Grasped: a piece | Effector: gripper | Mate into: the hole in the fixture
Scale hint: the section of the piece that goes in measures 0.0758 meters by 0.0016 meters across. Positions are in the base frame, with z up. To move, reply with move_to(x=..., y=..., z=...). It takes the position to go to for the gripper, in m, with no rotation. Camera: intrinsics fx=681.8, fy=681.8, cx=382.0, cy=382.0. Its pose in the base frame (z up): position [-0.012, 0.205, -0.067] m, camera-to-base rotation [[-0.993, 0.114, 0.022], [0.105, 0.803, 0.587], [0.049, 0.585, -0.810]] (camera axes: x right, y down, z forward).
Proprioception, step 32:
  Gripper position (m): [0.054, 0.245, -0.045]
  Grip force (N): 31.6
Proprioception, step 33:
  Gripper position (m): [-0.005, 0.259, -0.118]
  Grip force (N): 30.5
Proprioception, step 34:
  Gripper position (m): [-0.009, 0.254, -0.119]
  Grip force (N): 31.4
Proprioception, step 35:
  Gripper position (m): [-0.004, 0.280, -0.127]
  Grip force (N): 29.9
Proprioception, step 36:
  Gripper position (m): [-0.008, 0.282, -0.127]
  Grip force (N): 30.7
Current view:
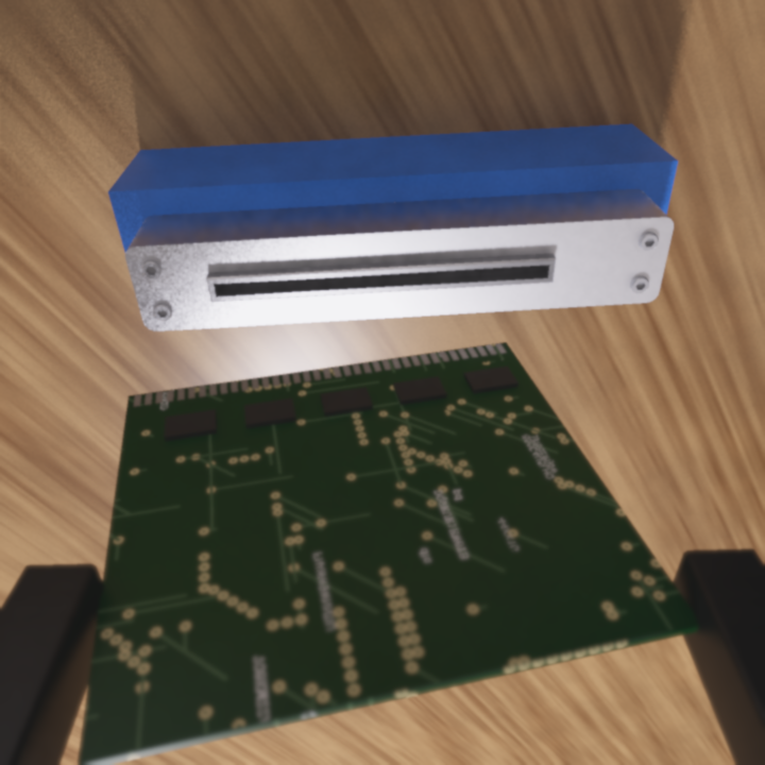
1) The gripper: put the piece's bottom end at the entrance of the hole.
move_to(x=-0.021, y=0.279, z=-0.157)
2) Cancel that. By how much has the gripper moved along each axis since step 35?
[-0.004, 0.002, 0.000]
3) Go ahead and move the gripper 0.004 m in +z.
move_to(x=-0.008, y=0.282, z=-0.123)
